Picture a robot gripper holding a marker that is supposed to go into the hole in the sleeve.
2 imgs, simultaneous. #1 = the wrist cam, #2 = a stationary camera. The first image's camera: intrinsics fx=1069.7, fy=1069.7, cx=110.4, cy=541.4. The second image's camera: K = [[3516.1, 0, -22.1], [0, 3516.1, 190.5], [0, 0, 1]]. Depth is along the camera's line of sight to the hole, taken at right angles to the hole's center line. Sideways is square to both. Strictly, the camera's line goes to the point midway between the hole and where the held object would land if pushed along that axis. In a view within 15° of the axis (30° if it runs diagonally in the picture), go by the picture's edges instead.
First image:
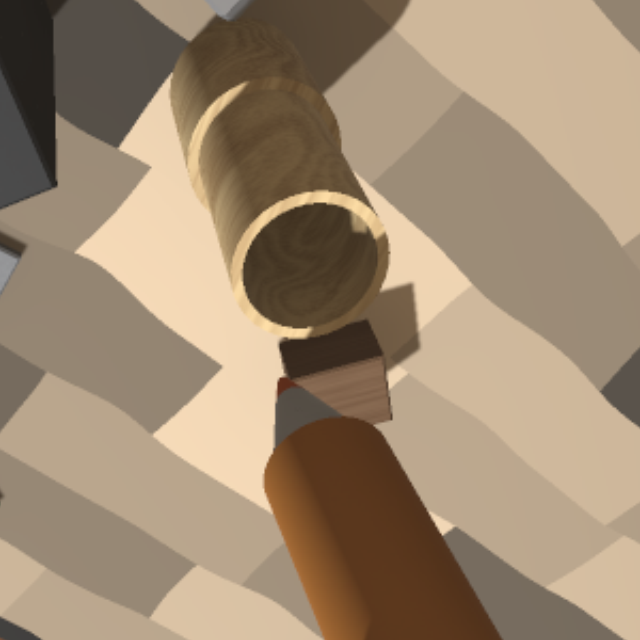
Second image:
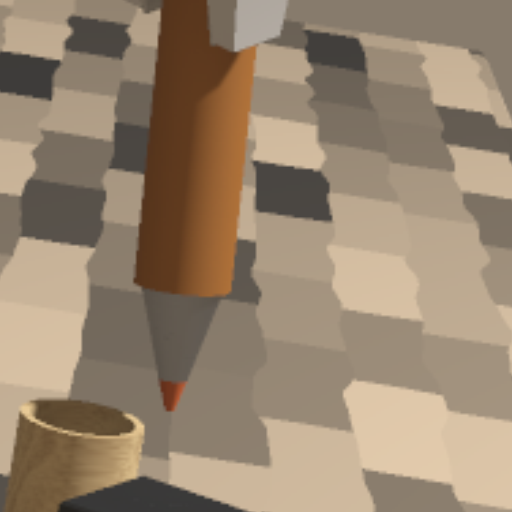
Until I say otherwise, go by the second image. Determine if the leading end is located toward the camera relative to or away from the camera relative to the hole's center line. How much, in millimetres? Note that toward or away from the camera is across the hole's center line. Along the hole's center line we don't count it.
away, 10.2 mm

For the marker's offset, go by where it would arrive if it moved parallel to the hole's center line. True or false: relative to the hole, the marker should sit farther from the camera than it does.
False

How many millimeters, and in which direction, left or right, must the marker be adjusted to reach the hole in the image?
16.3 mm, left

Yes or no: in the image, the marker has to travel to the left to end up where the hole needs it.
Yes

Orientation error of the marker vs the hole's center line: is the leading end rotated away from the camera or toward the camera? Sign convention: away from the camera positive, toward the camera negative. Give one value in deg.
-4

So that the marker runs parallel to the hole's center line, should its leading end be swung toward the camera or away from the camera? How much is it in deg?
away, 4°
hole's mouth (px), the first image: [310, 268]
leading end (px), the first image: [283, 381]
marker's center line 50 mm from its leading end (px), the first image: [384, 589]
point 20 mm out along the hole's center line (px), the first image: [337, 334]
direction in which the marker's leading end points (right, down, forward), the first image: [-0.14, -0.64, 0.75]
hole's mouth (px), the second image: [82, 418]
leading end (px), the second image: [169, 410]
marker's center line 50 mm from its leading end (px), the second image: [195, 156]
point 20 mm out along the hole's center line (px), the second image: [98, 318]
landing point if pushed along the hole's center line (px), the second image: [168, 418]
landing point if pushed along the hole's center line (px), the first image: [281, 376]

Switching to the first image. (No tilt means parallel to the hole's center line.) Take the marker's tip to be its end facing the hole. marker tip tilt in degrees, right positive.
-5

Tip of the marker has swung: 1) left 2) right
1
